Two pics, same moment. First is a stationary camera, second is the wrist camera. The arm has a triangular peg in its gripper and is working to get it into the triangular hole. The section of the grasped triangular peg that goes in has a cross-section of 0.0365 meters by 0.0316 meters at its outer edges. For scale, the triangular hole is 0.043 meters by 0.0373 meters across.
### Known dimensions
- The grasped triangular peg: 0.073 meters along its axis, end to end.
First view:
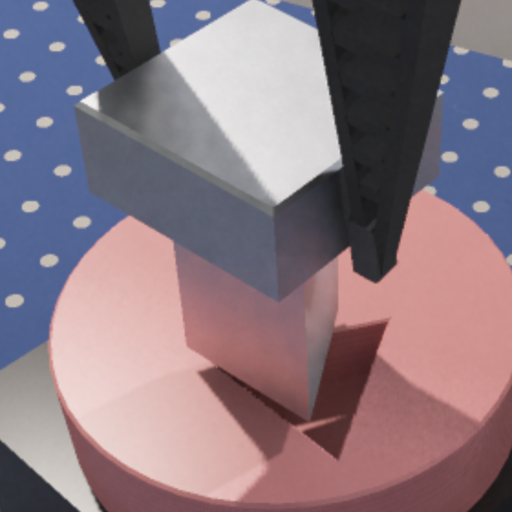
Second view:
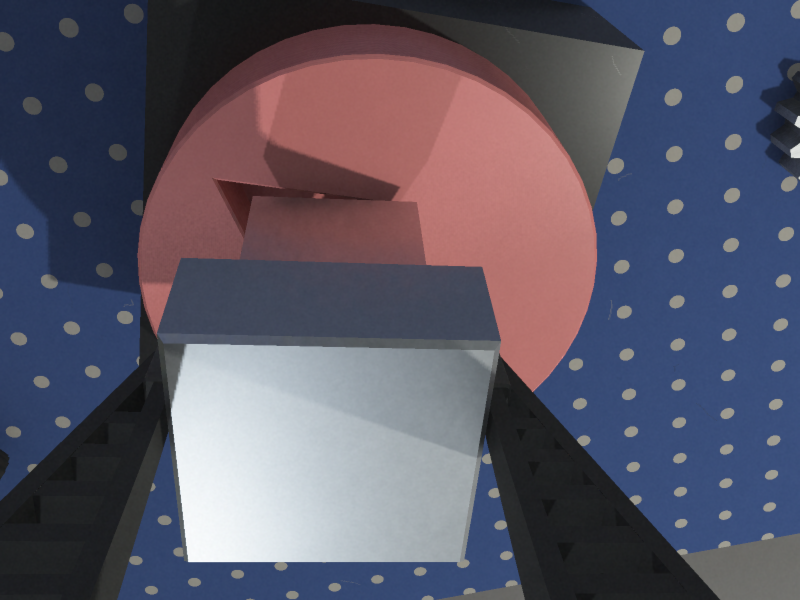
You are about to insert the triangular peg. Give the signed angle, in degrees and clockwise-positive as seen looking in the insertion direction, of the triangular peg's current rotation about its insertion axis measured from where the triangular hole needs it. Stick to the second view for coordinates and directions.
-6.5°
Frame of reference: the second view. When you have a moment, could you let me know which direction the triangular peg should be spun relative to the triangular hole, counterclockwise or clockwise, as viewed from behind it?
Clockwise
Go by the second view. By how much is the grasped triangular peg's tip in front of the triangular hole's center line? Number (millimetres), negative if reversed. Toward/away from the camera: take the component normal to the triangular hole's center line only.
3
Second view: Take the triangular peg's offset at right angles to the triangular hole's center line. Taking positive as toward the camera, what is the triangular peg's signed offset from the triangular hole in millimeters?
+3 mm
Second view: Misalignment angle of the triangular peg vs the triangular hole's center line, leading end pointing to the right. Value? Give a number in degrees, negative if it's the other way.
0.5
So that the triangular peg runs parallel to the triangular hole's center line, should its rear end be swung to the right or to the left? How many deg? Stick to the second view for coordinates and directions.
0.5° right
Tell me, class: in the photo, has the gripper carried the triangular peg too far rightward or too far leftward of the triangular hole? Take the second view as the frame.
It has carried it too far rightward.
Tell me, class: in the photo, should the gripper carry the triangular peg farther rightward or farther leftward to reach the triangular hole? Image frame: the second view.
It should carry it farther leftward.
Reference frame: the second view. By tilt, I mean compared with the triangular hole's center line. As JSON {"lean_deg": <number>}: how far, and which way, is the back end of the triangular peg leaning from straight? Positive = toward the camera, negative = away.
{"lean_deg": -3.1}
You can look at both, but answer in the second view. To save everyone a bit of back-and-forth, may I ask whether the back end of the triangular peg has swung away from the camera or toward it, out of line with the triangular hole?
Away
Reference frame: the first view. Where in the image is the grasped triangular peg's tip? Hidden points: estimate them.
(278, 361)
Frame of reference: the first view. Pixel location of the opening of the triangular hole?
(311, 376)
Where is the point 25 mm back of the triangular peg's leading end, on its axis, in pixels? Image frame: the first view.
(273, 280)
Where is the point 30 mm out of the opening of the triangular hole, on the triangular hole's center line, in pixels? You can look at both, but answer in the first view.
(301, 282)
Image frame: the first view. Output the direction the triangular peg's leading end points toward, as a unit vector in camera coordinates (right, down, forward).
[-0.08, 0.67, 0.74]
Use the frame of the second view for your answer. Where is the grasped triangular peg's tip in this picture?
(334, 237)
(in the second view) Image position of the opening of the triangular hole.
(305, 241)
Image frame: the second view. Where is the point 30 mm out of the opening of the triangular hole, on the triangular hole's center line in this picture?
(300, 308)
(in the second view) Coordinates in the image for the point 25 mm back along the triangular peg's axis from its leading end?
(332, 297)
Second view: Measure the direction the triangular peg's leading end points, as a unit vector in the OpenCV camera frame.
[-0.05, -0.56, 0.83]
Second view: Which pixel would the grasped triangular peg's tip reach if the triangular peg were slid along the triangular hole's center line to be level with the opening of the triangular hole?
(334, 231)
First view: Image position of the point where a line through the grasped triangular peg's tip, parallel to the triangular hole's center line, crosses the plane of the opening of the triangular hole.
(280, 370)
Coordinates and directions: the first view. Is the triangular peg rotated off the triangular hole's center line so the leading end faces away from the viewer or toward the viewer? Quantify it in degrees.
1.8° toward
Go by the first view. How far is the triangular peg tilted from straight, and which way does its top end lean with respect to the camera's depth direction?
1.8 degrees, top end away from the camera
